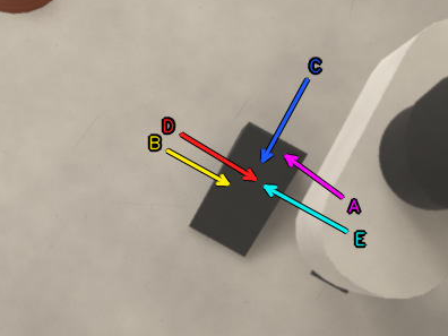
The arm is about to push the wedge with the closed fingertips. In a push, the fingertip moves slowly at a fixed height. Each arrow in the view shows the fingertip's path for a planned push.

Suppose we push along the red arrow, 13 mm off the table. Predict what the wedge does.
It slides along with almost no turn.

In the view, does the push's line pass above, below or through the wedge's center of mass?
Through it

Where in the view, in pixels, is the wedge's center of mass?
[253, 177]

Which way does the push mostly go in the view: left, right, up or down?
right

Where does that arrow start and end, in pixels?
From [181, 134] to [254, 178]
